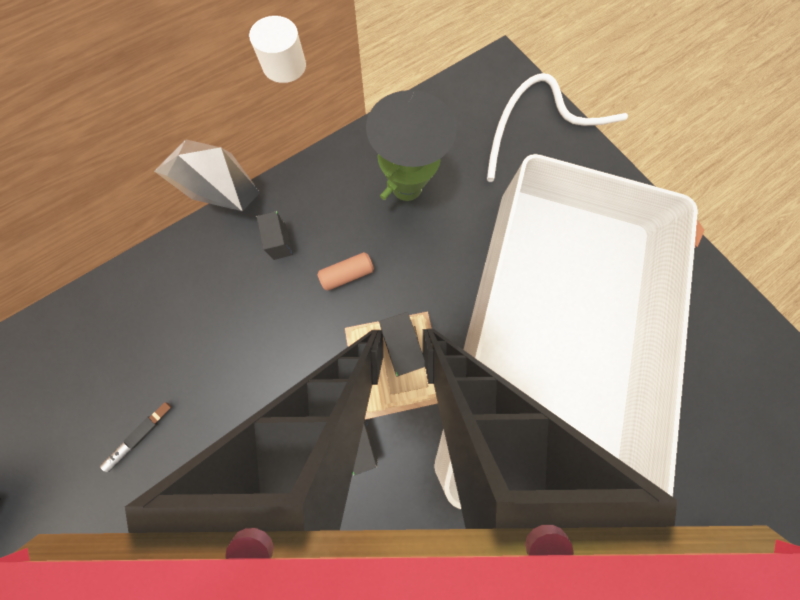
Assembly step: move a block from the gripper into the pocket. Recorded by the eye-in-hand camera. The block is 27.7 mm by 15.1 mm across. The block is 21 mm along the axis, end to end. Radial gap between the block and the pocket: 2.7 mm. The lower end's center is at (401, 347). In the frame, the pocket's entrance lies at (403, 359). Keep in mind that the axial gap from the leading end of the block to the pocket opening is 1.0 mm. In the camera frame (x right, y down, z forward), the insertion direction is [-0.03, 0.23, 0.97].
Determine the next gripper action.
Turn the block 7 deg clockwise, as seen from its back end. Shift the block 6 mm down in the image. Then slide it straight in.

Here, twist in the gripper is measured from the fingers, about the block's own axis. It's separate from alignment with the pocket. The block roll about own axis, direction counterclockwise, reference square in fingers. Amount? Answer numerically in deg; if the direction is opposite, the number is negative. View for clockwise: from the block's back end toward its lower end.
18
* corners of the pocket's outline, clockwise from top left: (378, 333), (415, 325), (428, 386), (390, 395)
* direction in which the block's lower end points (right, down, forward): [-0.03, 0.23, 0.97]
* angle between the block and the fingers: 21 deg
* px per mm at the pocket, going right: 1.9
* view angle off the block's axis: 5 deg
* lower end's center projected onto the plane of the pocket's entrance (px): (401, 347)
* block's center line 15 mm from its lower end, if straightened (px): (402, 344)
